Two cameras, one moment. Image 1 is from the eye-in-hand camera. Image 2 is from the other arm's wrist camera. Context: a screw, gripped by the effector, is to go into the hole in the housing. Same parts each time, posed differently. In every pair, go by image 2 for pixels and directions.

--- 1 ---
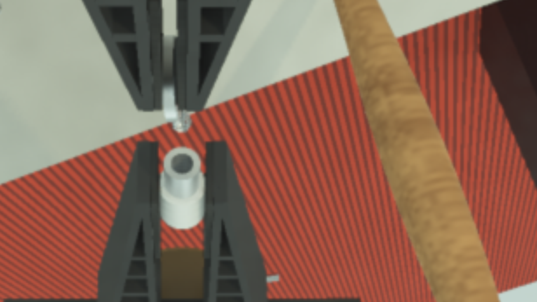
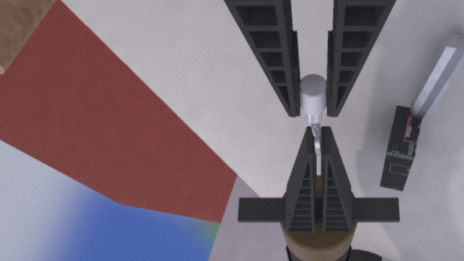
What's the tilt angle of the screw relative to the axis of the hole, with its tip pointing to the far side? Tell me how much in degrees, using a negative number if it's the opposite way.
0
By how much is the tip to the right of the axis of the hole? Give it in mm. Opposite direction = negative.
0
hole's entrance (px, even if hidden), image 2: (313, 115)
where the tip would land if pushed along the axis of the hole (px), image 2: (313, 109)

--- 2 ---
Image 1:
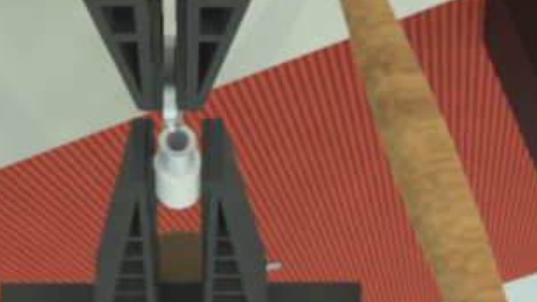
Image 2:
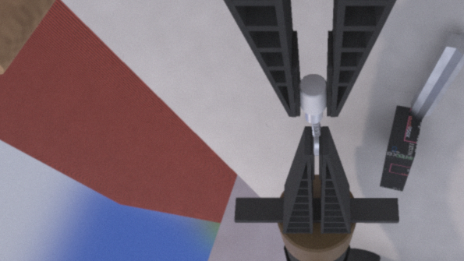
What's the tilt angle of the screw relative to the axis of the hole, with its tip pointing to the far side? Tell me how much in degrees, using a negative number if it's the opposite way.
0
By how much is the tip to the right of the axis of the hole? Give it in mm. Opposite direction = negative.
1
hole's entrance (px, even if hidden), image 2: (313, 115)
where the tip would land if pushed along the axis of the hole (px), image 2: (315, 114)

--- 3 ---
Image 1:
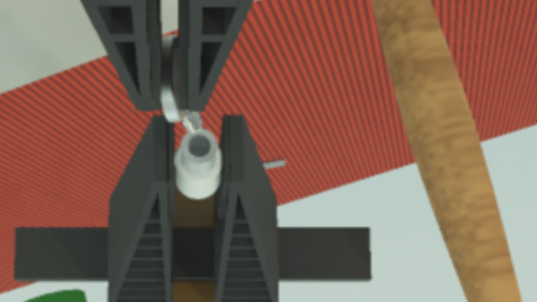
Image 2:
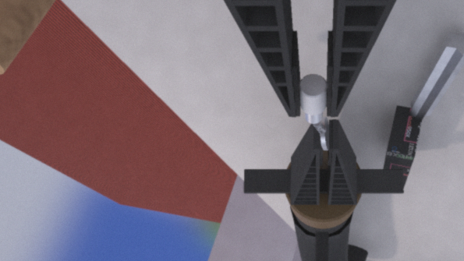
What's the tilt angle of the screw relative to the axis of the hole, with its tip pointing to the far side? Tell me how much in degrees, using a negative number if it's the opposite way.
-10
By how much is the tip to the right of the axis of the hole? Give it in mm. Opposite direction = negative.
1
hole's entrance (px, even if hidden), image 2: (313, 115)
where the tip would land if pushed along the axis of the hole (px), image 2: (316, 112)

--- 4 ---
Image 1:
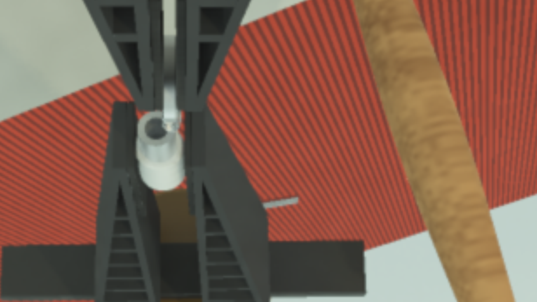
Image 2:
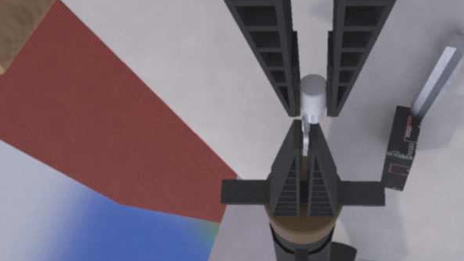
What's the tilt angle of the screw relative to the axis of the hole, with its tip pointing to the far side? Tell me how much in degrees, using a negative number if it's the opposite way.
-5
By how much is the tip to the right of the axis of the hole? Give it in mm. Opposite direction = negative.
-3
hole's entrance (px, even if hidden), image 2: (313, 115)
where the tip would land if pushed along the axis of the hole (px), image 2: (306, 115)
